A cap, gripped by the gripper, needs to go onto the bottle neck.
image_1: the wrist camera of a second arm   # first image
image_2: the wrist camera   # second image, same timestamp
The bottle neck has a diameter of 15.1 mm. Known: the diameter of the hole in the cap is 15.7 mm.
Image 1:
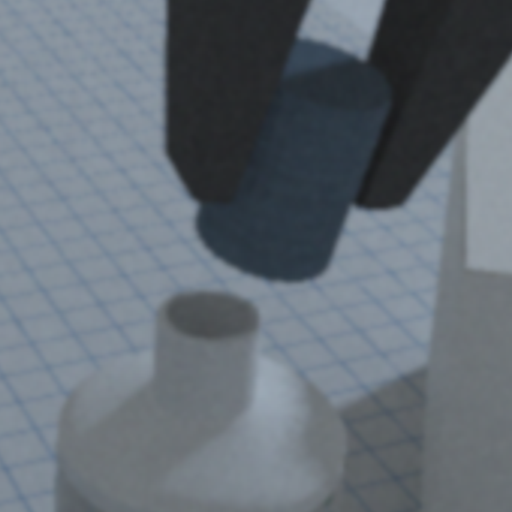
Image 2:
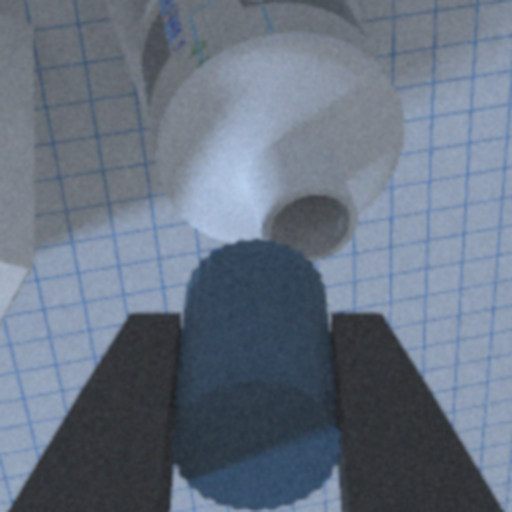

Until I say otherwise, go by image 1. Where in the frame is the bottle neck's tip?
[209, 314]
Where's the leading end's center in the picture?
[262, 240]
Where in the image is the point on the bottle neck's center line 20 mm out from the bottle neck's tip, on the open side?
[217, 188]
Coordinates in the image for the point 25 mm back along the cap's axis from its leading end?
[314, 92]
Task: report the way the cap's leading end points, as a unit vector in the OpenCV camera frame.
[-0.28, 0.86, 0.43]
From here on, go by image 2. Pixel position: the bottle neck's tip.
[310, 227]
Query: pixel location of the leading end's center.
[255, 298]
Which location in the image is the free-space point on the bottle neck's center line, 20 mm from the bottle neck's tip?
[345, 326]
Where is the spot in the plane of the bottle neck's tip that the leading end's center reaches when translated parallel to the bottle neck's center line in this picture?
[246, 261]
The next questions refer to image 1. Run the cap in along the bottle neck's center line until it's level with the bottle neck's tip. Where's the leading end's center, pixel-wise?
[258, 286]
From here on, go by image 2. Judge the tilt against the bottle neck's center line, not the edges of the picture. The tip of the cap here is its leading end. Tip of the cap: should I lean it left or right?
Left.
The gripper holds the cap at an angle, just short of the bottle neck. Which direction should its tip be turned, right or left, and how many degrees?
Left, 8.6 degrees
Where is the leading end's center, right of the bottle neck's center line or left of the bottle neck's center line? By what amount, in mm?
left, 10.8 mm
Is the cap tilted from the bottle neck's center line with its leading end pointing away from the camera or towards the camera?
away
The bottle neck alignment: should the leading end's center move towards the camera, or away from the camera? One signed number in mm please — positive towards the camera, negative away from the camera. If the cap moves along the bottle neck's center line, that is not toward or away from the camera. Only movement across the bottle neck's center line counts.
+2.8
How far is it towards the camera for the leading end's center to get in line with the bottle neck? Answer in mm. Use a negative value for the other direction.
+2.8
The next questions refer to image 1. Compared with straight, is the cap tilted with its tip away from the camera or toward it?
It's tilted with its tip away from the camera.
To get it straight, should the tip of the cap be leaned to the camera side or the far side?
Lean it 2.5° to the camera side.
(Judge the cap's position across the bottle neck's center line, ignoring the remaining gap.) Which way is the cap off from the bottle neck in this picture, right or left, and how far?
Right, 6.8 mm
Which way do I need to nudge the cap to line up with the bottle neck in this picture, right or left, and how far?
Left, 6.8 mm
